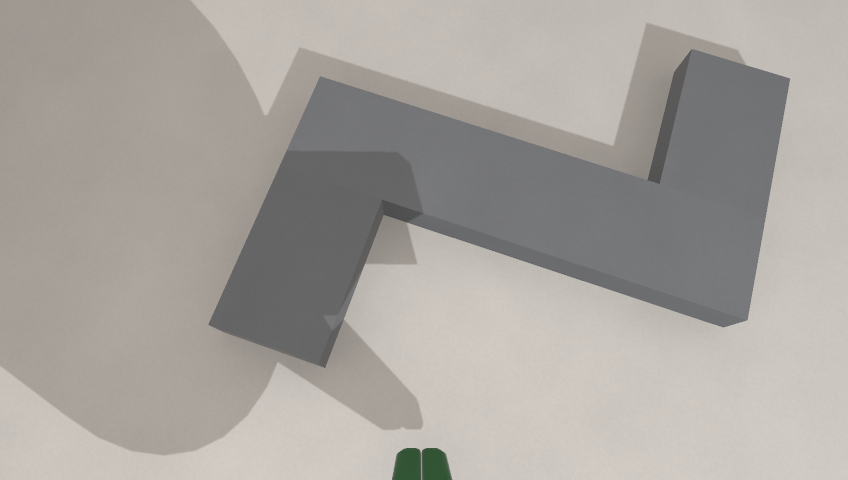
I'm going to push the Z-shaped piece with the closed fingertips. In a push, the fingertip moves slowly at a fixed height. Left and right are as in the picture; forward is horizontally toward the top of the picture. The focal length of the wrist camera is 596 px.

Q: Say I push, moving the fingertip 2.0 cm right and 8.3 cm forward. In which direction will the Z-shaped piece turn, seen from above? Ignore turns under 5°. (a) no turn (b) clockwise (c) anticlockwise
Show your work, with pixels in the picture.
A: The push goes from [421, 455] to [495, 130].
In the picture, it goes mostly up.
The center of mass is at [518, 199].
The push's line passes left of the center of mass.
Pushing up, left of the center of mass, turns it clockwise.
Answer: b
